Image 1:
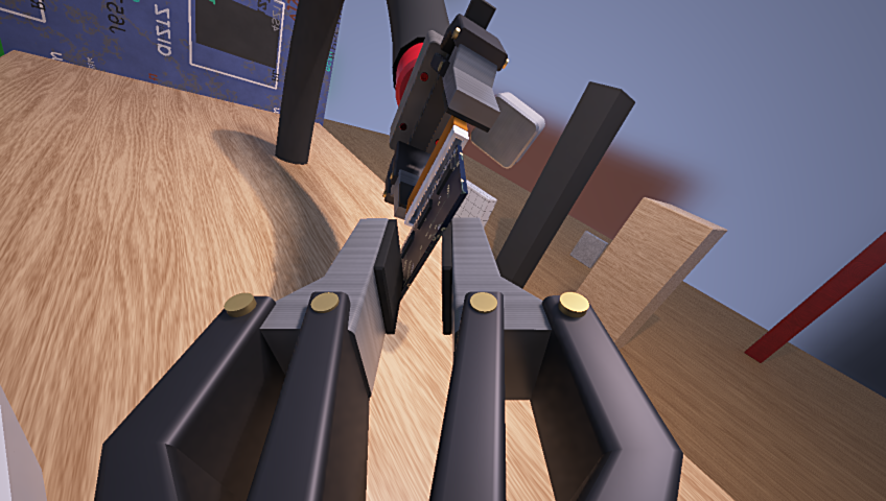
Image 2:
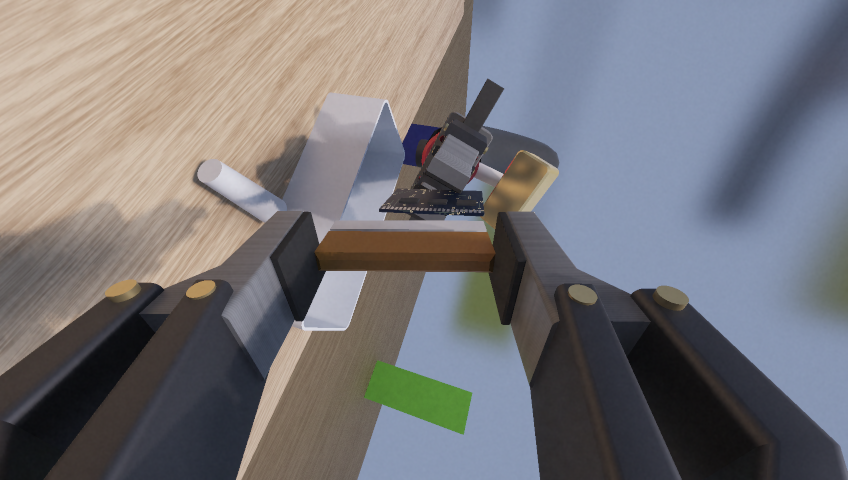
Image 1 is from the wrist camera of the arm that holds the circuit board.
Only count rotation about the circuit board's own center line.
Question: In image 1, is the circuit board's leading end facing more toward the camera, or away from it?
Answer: Away
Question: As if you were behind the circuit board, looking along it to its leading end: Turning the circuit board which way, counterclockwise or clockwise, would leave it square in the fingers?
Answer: Counterclockwise
